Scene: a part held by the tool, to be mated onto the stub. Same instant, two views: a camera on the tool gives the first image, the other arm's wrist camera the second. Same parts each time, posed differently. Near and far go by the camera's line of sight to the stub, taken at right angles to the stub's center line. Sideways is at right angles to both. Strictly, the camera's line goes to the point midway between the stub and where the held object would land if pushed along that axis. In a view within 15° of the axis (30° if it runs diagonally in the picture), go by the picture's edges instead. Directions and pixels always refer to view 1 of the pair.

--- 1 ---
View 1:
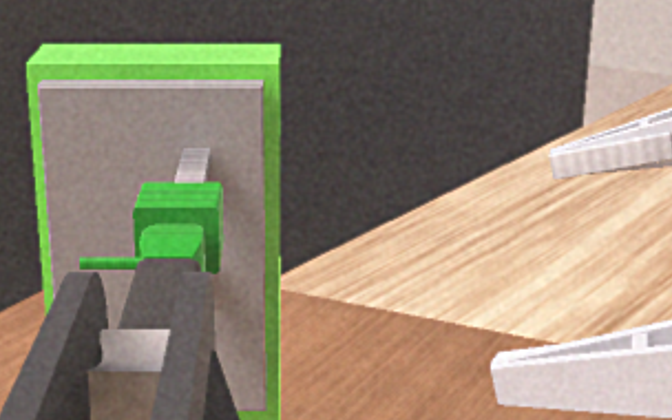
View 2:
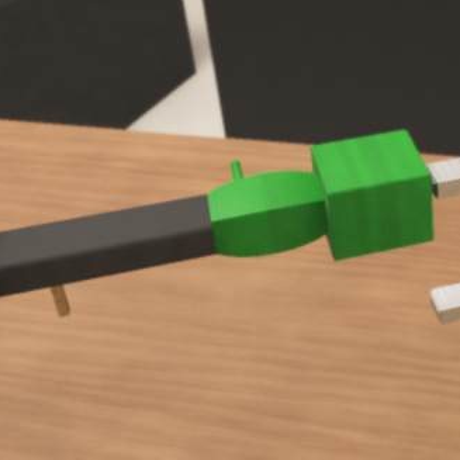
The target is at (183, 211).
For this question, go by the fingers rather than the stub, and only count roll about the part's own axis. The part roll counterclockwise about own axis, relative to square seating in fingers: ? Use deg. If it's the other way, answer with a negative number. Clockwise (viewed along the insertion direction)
0
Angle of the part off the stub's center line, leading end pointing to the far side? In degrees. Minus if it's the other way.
0
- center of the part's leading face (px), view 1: (183, 213)
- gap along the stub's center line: 1.4 mm

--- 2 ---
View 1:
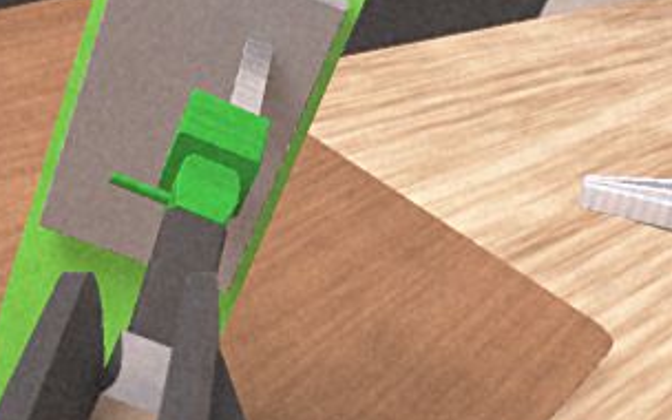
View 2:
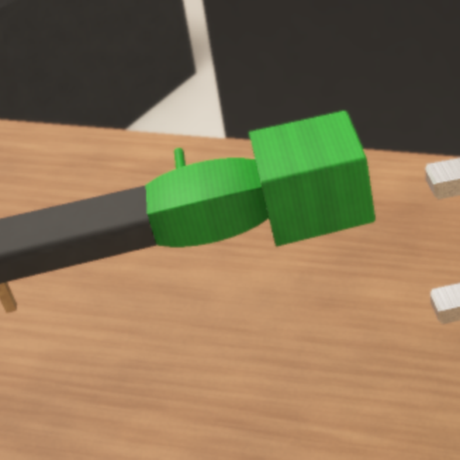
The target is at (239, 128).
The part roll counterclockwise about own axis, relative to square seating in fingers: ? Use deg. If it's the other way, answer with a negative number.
-23
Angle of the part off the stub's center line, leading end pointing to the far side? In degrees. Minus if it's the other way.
-3
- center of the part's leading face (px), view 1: (220, 131)
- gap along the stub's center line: 8.8 mm

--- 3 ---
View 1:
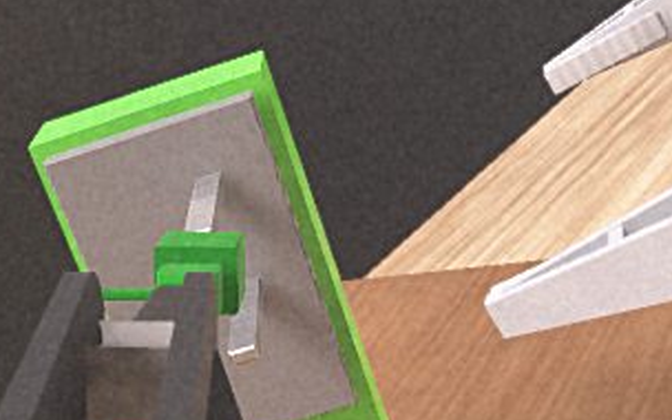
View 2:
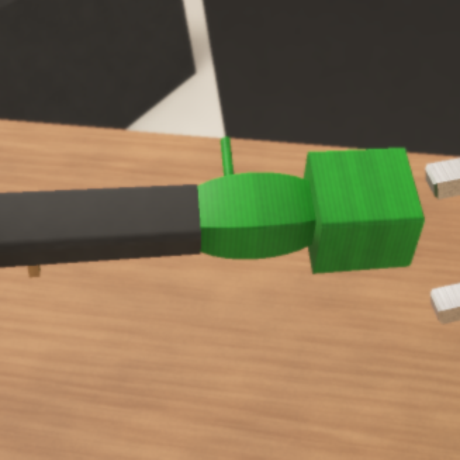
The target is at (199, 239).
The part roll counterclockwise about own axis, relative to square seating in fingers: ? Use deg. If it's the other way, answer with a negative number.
0
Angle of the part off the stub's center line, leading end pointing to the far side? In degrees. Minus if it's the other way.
+8
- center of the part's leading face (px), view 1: (206, 263)
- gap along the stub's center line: 3.3 mm

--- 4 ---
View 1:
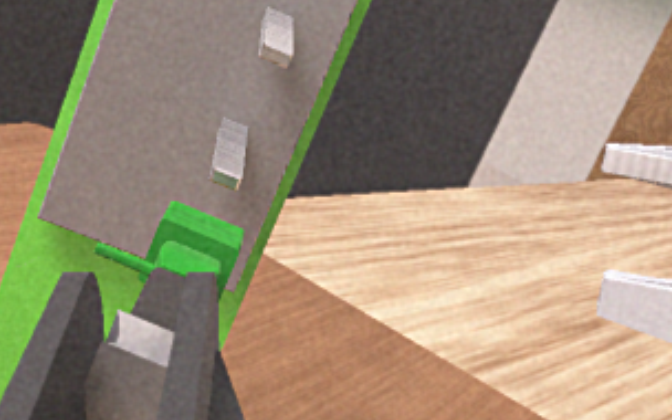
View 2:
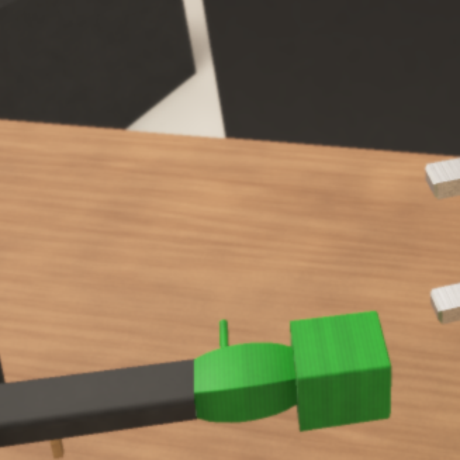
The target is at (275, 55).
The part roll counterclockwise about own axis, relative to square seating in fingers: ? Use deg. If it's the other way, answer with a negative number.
-23
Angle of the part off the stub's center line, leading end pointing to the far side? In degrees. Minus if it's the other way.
+5
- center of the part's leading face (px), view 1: (197, 243)
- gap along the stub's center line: 8.2 mm

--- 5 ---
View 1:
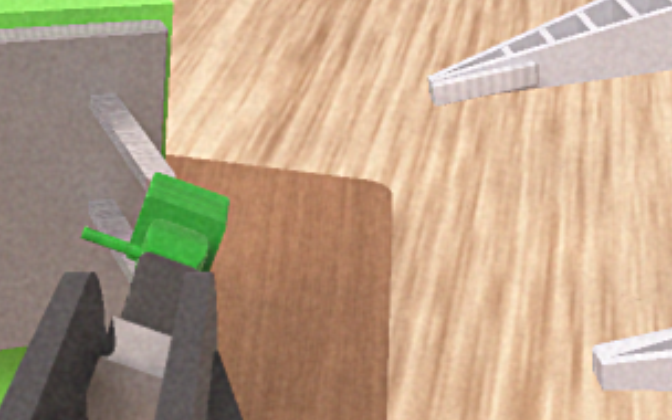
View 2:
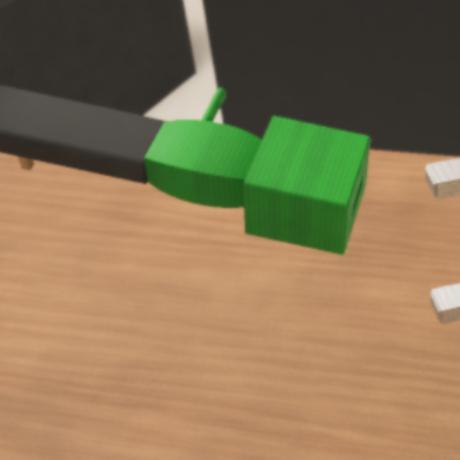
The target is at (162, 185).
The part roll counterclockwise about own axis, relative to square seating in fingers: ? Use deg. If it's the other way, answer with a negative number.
-21
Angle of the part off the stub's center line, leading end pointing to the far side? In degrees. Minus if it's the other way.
+23
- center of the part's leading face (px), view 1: (182, 213)
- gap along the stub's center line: 10.1 mm
